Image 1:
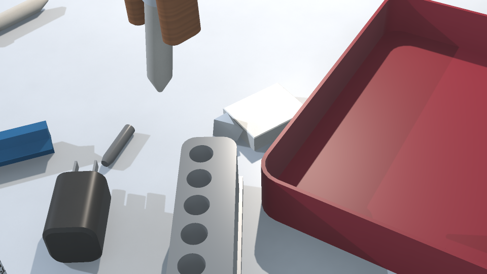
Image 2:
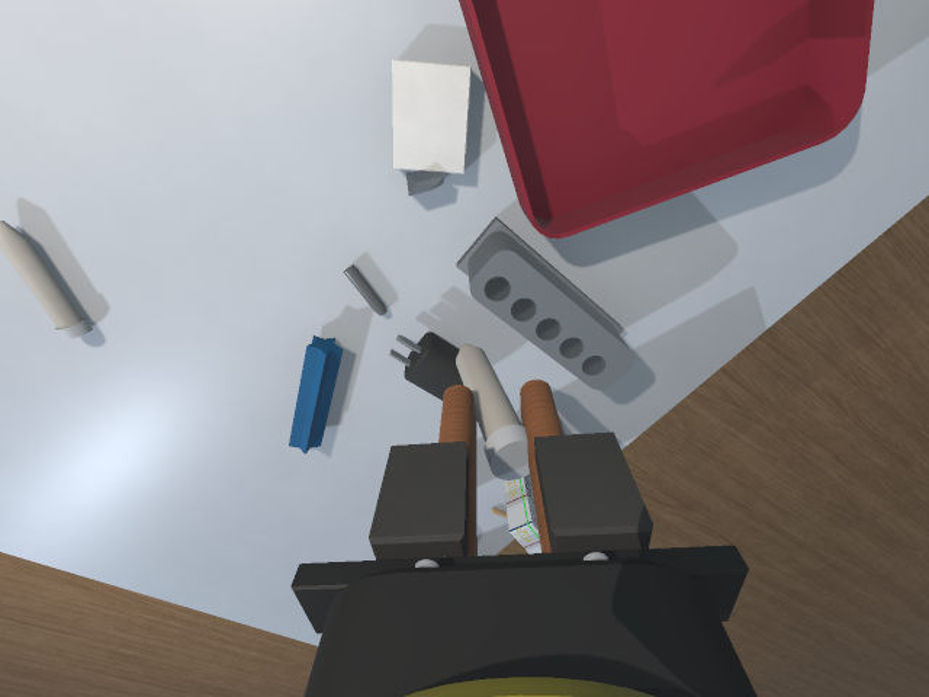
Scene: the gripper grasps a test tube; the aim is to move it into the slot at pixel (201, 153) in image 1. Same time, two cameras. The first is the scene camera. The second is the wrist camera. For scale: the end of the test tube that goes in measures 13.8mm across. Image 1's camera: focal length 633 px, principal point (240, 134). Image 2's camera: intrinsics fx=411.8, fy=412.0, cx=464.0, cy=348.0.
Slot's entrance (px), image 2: (497, 289)
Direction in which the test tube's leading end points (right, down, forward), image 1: [-0.09, 0.61, 0.79]
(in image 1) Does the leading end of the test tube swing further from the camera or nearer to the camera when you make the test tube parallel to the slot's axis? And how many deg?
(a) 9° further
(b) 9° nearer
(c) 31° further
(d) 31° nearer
b
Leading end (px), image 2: (465, 346)
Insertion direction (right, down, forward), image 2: [-0.02, -0.50, 0.86]
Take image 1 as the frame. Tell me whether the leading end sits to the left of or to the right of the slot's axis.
Left
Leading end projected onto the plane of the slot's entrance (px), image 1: (168, 145)
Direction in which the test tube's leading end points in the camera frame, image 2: [-0.21, -0.48, 0.85]
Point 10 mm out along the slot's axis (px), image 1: (199, 141)
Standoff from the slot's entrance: 43.4 mm
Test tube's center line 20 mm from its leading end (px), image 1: (159, 64)
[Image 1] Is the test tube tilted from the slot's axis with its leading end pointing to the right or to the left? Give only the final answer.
Left
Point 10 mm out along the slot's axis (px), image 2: (499, 296)
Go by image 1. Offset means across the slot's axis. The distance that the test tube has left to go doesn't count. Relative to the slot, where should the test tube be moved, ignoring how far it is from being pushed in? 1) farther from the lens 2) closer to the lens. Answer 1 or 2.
2
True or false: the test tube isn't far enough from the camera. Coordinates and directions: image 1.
False
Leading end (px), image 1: (160, 89)
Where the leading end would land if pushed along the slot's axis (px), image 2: (463, 307)
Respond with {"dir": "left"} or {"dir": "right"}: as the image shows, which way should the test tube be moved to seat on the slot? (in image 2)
{"dir": "right"}
